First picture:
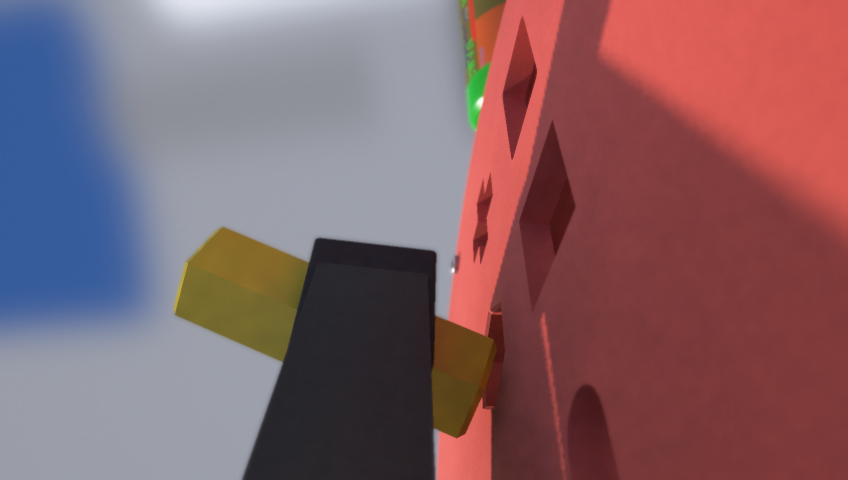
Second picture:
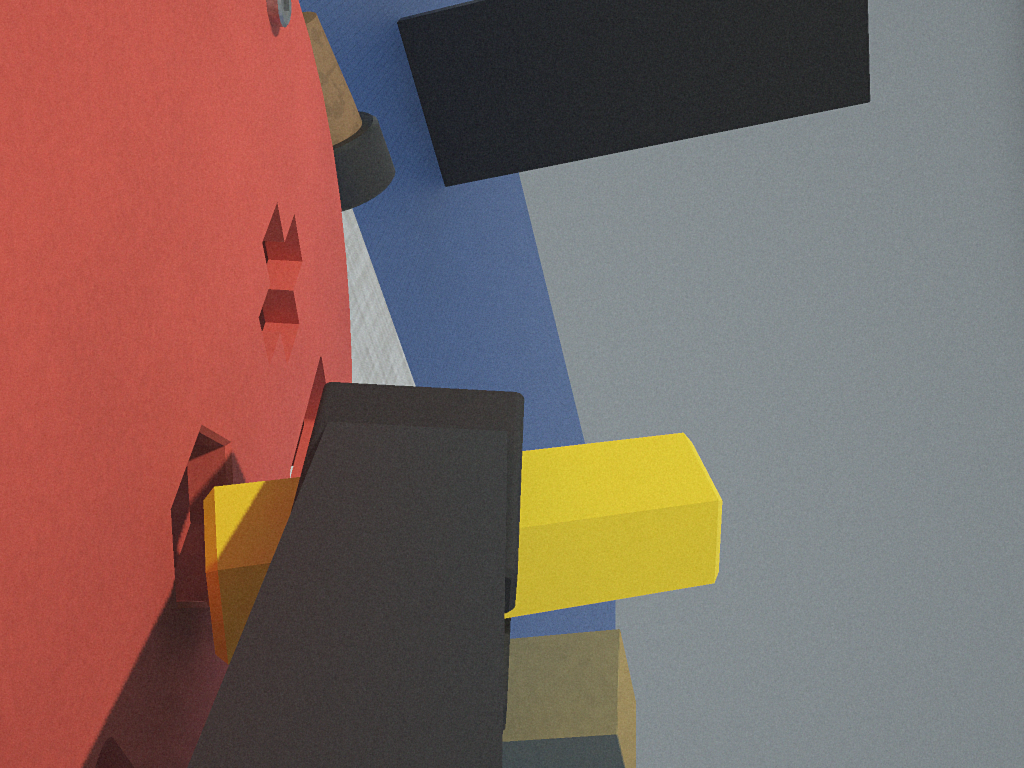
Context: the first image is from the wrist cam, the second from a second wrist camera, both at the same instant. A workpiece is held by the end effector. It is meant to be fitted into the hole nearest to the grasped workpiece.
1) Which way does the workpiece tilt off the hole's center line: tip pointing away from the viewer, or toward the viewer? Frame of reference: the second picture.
toward

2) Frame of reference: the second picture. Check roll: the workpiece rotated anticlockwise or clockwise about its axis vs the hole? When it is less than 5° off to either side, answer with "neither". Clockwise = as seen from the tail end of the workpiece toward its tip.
neither

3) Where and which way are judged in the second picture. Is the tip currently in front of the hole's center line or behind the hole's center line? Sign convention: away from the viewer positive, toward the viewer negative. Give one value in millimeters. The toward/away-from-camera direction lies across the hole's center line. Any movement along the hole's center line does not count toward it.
-4

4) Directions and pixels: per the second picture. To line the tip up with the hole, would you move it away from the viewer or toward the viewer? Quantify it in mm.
away, 4 mm

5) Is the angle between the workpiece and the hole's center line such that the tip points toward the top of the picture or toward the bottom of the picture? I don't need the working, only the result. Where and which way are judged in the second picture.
down
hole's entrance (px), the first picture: (491, 356)
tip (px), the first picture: (478, 390)
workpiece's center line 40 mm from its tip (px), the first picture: (248, 292)
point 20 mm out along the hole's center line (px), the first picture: (370, 344)
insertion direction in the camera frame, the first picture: [0.99, 0.11, 0.06]
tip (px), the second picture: (212, 578)
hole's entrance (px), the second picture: (206, 518)
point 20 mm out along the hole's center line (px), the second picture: (413, 530)
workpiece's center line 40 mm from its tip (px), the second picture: (617, 521)
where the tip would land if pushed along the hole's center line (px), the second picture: (186, 577)
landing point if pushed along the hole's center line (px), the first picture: (493, 392)
